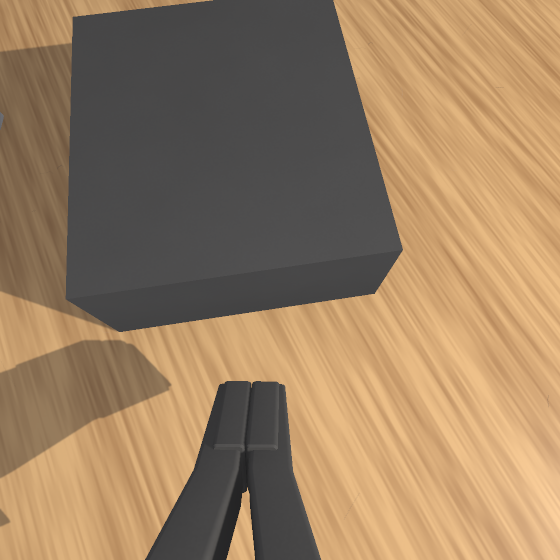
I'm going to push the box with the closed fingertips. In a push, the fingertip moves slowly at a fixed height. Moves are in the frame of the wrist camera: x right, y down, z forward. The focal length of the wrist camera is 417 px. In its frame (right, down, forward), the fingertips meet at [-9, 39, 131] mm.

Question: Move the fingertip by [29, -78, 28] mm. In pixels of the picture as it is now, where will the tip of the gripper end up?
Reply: [334, 175]

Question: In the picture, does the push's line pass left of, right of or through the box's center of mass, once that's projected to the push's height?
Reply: Right of it

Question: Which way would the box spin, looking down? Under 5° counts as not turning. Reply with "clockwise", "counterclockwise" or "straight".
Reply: counterclockwise

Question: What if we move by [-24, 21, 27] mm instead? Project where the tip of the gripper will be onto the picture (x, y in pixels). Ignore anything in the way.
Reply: [195, 438]

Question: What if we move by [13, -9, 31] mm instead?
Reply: [290, 356]

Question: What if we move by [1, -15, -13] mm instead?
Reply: [254, 364]
